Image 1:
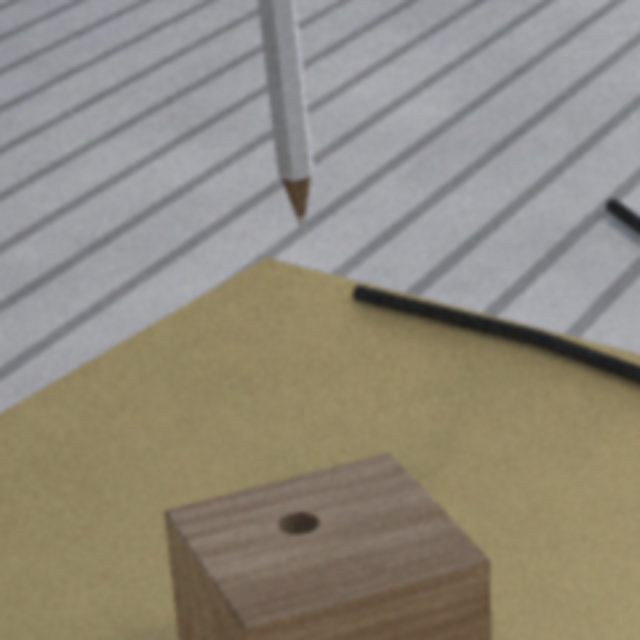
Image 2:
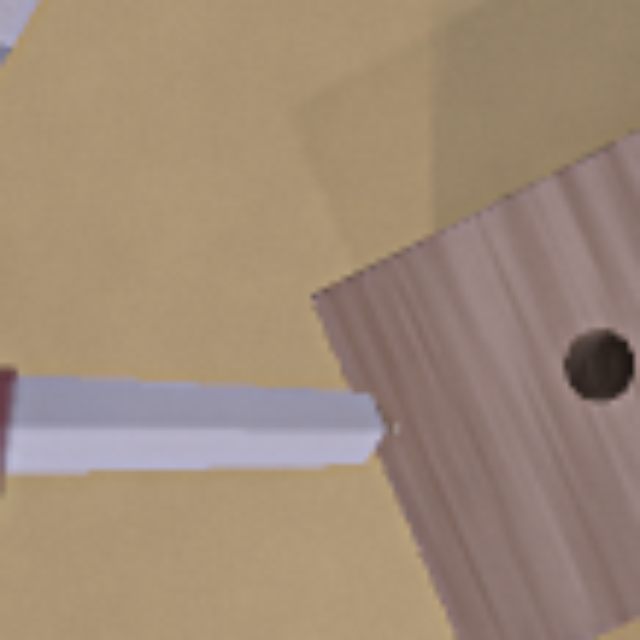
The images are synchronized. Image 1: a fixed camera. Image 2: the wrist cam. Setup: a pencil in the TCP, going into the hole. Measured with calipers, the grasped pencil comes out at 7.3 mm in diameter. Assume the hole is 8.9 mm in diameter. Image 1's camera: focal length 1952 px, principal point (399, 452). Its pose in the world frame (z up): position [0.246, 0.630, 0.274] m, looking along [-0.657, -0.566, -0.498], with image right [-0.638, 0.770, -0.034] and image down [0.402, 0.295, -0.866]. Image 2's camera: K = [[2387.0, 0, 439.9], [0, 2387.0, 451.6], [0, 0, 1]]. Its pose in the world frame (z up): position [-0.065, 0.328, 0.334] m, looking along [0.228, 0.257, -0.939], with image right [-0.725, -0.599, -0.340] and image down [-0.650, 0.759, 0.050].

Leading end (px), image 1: (302, 228)
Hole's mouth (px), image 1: (298, 523)
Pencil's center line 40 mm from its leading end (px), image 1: (279, 29)
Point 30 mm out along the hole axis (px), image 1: (290, 399)
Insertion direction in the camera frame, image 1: [0.03, 0.87, 0.50]
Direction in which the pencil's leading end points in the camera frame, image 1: [0.08, 0.86, 0.51]
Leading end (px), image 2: (396, 427)
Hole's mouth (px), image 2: (599, 365)
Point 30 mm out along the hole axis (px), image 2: (523, 370)
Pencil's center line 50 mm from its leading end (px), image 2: (149, 424)
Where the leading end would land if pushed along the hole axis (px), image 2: (596, 404)
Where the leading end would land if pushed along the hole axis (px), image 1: (321, 523)

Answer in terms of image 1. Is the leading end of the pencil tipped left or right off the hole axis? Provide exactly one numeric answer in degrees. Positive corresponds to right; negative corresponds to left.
2.7

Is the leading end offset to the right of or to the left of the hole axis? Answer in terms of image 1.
Right

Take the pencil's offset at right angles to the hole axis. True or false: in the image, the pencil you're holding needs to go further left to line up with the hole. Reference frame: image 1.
True

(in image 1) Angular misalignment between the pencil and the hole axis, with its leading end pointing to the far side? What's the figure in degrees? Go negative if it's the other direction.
0.5
